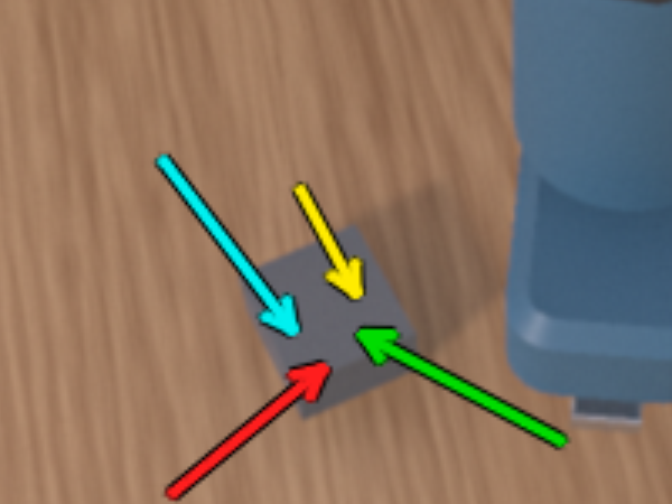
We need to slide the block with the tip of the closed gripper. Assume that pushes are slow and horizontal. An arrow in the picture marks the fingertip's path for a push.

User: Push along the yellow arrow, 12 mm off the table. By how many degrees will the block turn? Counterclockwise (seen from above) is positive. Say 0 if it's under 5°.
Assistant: -35

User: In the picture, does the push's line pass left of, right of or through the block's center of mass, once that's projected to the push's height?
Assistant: Right of it

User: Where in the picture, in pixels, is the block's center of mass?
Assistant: (329, 321)

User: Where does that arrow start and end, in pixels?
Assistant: From (300, 189) to (355, 292)
